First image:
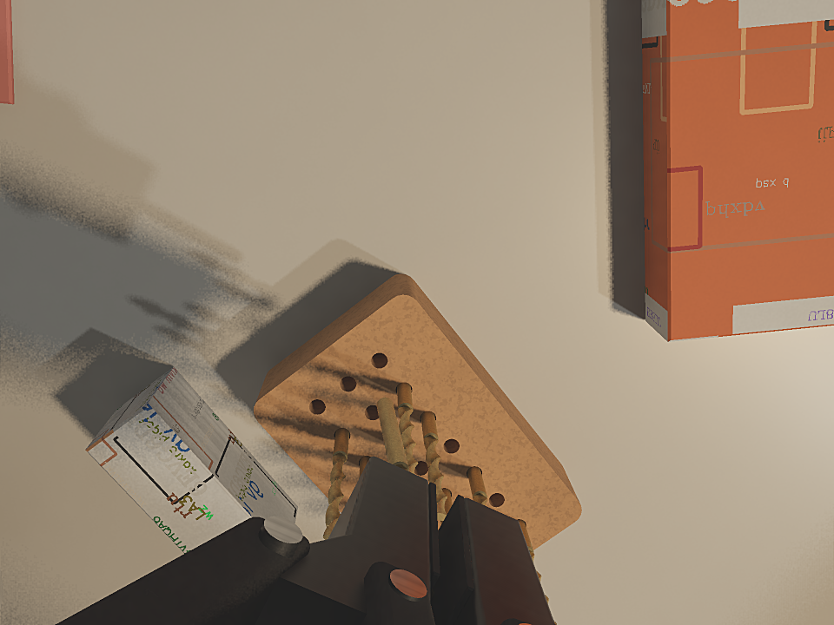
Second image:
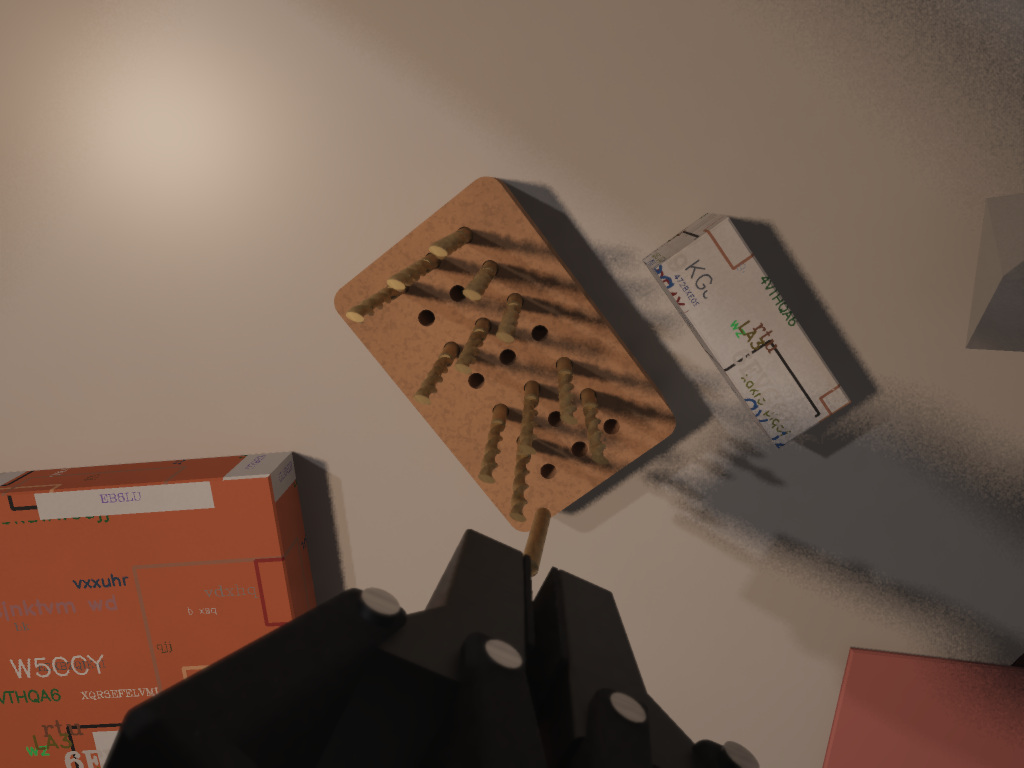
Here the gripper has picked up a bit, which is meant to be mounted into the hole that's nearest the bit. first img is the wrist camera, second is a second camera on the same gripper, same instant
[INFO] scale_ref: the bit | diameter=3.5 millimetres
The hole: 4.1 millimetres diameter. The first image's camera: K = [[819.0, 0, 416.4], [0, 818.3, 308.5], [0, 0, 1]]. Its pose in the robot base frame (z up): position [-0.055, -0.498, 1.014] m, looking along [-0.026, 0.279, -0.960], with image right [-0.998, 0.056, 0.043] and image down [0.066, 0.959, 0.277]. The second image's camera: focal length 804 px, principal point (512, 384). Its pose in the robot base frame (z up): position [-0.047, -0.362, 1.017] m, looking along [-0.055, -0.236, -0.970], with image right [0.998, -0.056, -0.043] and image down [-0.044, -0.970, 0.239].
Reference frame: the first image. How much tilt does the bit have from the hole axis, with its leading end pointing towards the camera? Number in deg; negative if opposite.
2
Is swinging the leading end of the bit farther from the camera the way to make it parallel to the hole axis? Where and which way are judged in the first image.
Yes
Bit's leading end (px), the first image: (384, 404)
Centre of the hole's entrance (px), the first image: (379, 360)
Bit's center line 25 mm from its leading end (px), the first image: (397, 462)
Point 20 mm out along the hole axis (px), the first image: (379, 391)
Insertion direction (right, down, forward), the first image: [-0.04, -0.28, 0.96]
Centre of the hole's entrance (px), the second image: (548, 471)
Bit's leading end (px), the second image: (543, 514)
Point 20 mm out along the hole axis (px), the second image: (548, 501)
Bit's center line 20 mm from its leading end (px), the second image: (533, 551)
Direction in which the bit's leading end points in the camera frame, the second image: [0.13, -0.20, 0.97]
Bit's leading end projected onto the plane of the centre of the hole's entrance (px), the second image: (543, 471)
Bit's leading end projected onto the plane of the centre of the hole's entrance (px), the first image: (384, 360)
